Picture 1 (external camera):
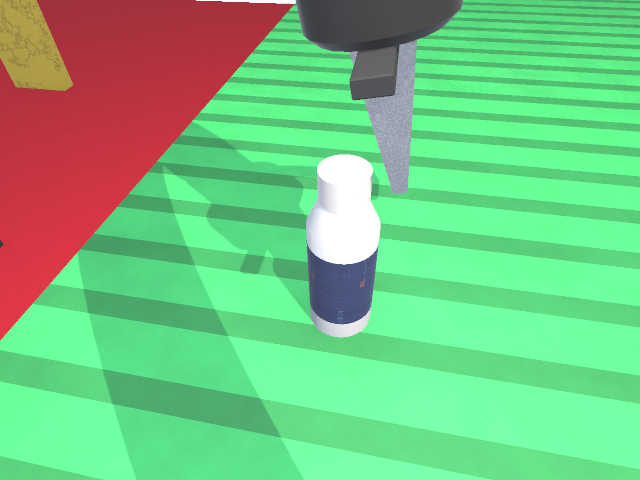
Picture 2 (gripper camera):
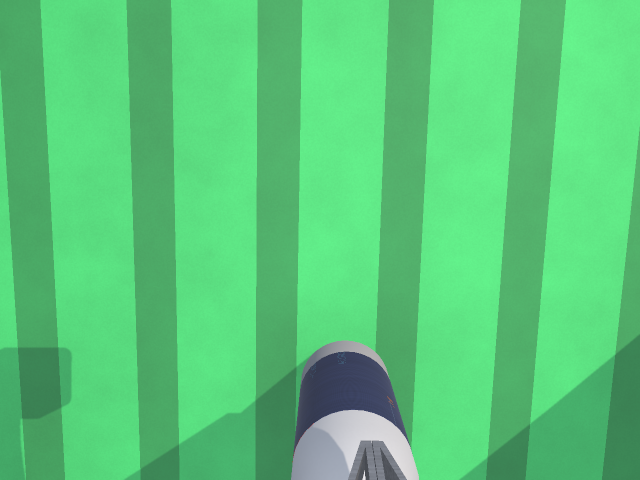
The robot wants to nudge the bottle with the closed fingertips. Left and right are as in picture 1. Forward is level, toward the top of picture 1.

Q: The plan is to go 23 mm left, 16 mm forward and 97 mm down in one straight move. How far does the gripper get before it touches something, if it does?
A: About 16 mm
